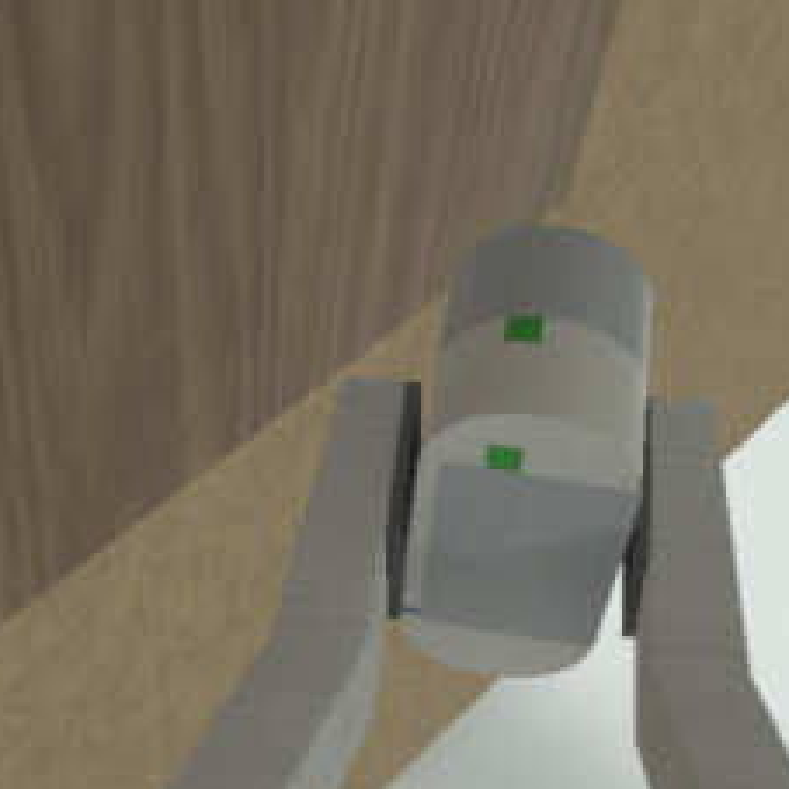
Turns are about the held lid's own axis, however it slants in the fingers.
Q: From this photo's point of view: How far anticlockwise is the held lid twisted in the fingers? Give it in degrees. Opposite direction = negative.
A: -5

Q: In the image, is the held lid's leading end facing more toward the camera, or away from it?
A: Away

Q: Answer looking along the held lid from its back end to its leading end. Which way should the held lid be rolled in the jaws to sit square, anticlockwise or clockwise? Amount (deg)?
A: Anticlockwise, 5°

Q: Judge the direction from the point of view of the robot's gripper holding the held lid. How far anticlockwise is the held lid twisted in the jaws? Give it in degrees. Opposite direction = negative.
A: -5

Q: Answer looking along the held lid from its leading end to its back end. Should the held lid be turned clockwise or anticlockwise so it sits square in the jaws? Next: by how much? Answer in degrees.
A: Clockwise, 5°
